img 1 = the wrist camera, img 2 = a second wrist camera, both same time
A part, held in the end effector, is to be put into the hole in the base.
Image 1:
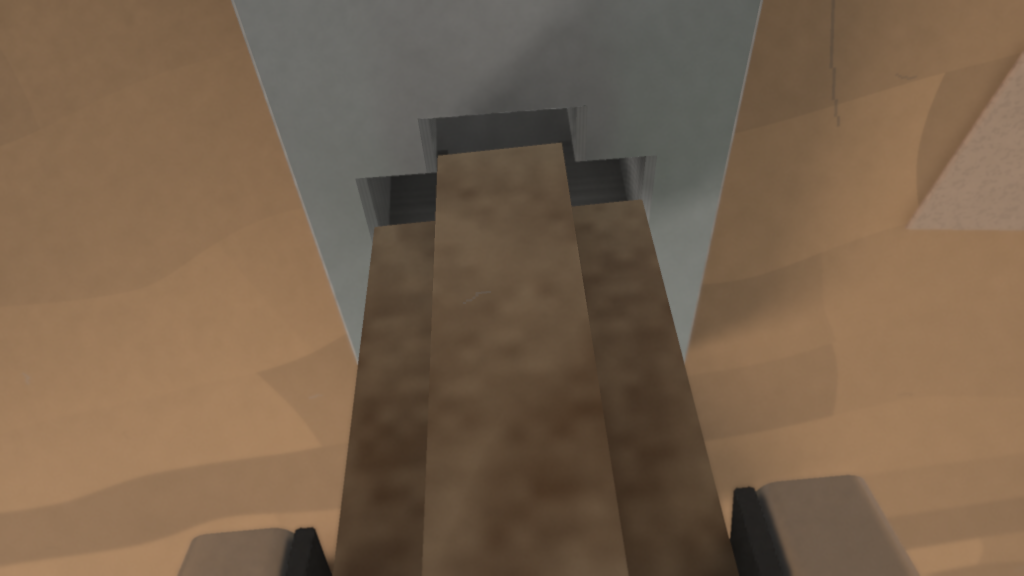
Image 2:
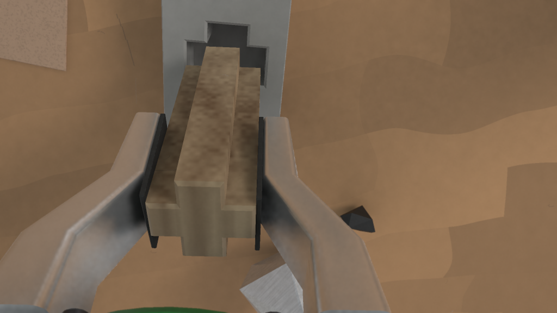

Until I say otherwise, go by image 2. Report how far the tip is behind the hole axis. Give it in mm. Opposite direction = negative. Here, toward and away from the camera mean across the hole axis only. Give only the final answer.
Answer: 3.2
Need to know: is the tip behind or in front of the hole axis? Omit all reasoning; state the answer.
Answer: behind
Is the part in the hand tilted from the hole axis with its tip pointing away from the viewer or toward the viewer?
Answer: toward
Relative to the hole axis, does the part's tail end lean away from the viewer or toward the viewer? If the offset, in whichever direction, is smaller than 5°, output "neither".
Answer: away
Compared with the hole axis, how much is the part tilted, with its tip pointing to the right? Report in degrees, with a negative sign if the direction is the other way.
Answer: -3
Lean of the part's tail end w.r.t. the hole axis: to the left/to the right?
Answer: right
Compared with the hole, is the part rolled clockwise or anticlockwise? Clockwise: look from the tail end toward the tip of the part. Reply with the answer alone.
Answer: anticlockwise
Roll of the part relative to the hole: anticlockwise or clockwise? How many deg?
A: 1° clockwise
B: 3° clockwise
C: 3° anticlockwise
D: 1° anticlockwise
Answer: C
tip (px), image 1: [512, 252]
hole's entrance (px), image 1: [509, 219]
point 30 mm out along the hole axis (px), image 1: [530, 464]
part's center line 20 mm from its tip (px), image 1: [522, 399]
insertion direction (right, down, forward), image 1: [-0.06, -0.79, 0.61]
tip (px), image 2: [224, 79]
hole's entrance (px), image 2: [225, 64]
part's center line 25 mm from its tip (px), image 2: [218, 117]
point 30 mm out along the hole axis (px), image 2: [218, 92]
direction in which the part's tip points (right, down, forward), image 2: [-0.01, -0.62, 0.78]
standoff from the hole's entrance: 7.4 mm
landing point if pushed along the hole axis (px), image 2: [225, 73]
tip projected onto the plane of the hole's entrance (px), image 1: [508, 199]
